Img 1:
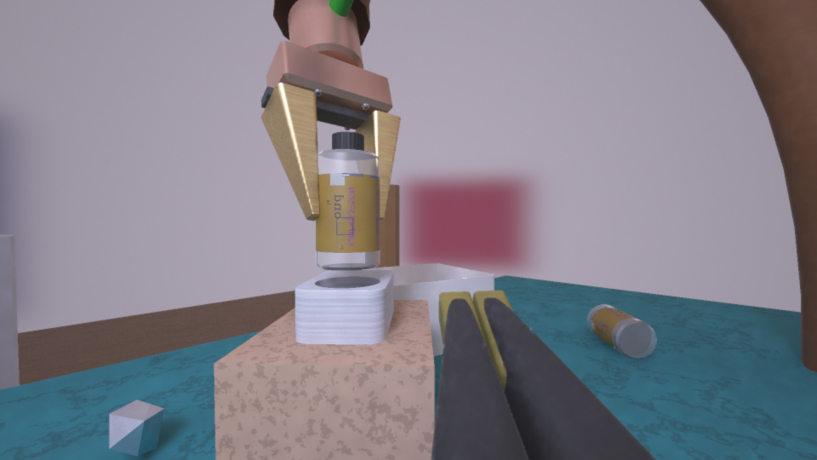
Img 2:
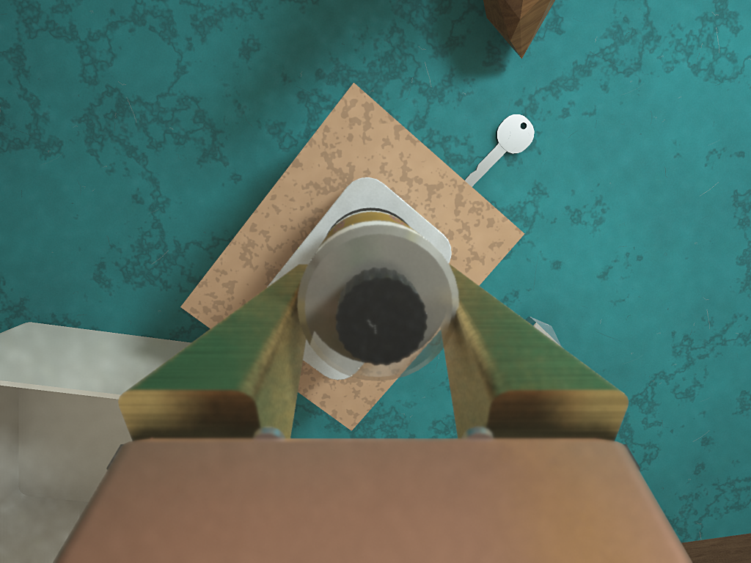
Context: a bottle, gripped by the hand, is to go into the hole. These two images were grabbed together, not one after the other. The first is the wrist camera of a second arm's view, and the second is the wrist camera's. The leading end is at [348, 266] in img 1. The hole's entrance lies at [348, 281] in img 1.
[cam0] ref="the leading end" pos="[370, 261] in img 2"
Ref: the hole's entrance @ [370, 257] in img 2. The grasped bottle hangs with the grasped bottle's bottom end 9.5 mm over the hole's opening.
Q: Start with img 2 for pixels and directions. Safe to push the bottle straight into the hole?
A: Yes. It's lined up and straight, so push it straight in.
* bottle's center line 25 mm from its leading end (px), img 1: [348, 226]
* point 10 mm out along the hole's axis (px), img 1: [348, 265]
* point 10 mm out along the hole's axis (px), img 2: [371, 261]
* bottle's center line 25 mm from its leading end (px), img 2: [372, 273]
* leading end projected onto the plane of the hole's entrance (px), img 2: [370, 257]
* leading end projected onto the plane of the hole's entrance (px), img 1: [348, 281]

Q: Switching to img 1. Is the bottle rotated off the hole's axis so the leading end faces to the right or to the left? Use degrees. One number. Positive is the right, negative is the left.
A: 0
